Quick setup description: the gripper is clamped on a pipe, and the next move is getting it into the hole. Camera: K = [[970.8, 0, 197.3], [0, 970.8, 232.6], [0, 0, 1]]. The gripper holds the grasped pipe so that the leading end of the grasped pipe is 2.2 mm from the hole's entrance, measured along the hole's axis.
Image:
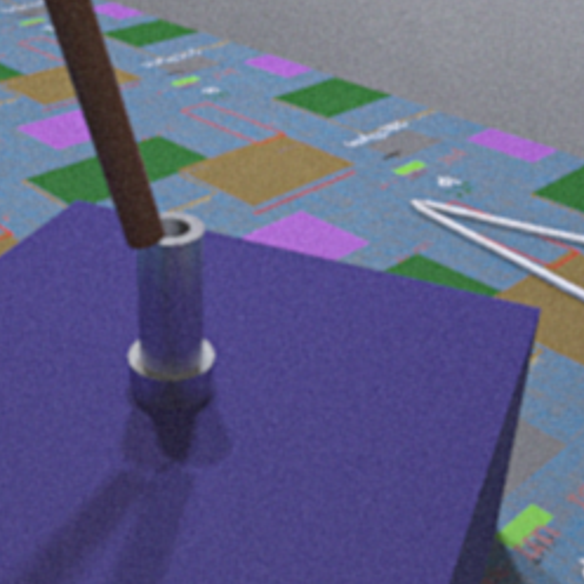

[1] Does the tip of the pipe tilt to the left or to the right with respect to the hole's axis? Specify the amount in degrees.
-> 15 degrees right

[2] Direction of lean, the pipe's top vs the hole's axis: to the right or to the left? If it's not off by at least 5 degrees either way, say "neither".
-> Left

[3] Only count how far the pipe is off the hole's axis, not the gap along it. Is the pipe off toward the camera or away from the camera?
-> toward the camera

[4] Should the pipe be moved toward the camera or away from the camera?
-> away from the camera
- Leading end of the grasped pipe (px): (146, 238)
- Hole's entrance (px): (169, 227)
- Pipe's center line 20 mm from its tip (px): (111, 133)
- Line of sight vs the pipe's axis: 61 degrees
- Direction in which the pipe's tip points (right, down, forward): [0.25, 0.84, 0.49]
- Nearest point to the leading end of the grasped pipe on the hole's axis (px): (169, 216)
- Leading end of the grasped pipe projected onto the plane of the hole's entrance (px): (146, 249)
